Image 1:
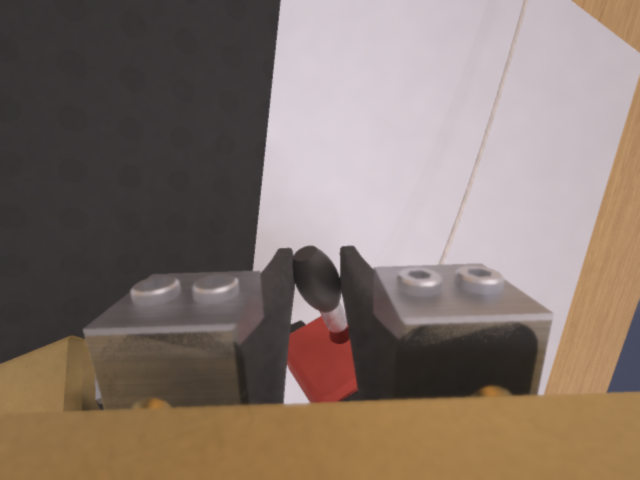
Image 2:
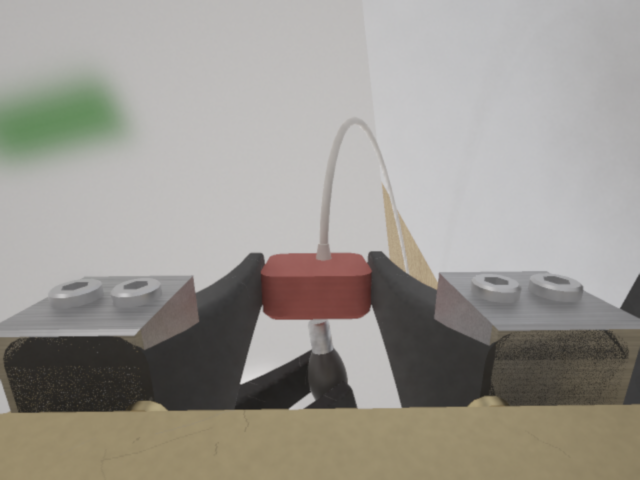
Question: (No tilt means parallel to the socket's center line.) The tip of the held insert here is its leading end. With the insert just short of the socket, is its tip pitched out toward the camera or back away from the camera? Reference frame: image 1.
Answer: Out toward the camera
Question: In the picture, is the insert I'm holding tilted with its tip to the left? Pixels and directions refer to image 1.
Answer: No
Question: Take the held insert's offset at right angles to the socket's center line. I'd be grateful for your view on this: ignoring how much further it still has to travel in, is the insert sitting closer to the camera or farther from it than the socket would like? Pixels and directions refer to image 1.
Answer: closer
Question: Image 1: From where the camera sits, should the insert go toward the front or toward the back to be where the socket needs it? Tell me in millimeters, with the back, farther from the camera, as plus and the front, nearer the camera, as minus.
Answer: +3 mm
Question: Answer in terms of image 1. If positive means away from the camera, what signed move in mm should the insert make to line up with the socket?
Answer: +3 mm
